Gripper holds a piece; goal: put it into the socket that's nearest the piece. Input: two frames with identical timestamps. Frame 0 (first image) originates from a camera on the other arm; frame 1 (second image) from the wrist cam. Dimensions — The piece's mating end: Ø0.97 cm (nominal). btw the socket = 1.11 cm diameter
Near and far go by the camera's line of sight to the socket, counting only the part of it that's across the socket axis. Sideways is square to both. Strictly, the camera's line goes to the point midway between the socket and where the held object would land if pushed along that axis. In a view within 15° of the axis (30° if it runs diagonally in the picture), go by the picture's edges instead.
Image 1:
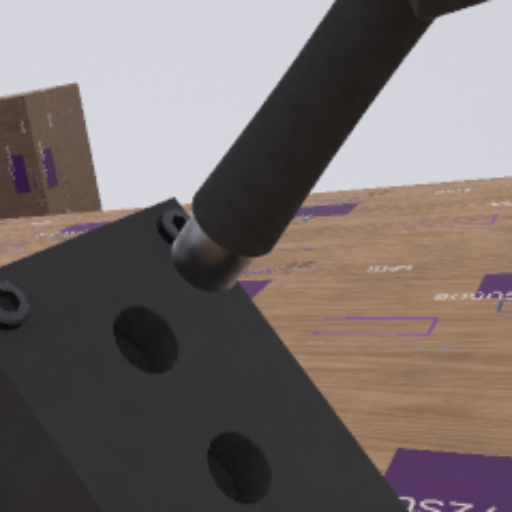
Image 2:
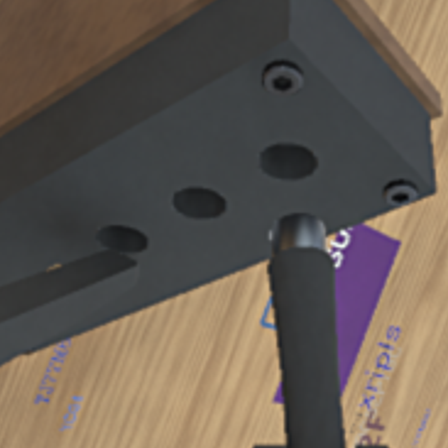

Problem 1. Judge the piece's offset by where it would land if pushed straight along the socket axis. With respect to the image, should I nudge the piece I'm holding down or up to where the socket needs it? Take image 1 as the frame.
down
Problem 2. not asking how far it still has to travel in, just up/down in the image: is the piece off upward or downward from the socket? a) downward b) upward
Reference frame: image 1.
b
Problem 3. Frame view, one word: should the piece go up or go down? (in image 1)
down
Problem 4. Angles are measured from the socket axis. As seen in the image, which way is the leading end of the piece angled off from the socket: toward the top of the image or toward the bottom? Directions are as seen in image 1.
bottom
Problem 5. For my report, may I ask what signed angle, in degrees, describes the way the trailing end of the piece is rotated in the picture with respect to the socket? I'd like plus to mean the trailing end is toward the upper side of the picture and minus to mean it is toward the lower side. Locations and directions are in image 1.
+8°
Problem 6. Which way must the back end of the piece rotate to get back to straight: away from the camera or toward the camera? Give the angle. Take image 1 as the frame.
Away from the camera, 2°
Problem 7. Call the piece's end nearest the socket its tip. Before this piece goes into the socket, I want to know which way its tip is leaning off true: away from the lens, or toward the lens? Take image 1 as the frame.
Away from the lens
